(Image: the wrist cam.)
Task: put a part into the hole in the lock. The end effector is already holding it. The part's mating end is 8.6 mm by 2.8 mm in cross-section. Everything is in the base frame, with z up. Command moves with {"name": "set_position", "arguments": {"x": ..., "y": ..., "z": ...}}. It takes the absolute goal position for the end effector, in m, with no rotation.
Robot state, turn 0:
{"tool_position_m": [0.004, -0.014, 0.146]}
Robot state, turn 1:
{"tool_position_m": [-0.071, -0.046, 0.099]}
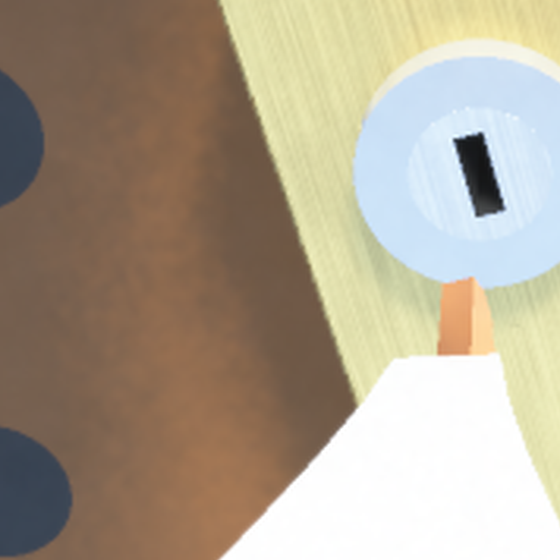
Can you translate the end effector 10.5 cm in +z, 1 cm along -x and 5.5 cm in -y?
{"name": "set_position", "arguments": {"x": -0.081, "y": -0.101, "z": 0.204}}
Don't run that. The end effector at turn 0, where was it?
[0.004, -0.014, 0.146]
